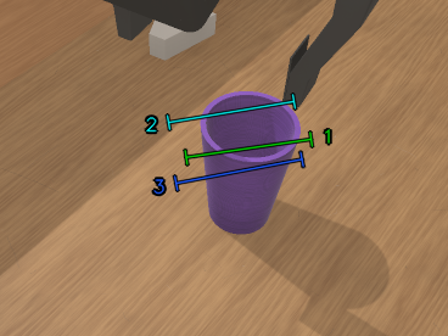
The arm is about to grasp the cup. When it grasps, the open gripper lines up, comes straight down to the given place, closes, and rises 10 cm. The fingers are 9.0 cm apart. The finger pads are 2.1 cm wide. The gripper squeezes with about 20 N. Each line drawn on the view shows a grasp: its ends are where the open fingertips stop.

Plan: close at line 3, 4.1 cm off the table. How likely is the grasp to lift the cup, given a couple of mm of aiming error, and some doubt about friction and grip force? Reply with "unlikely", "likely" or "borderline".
likely
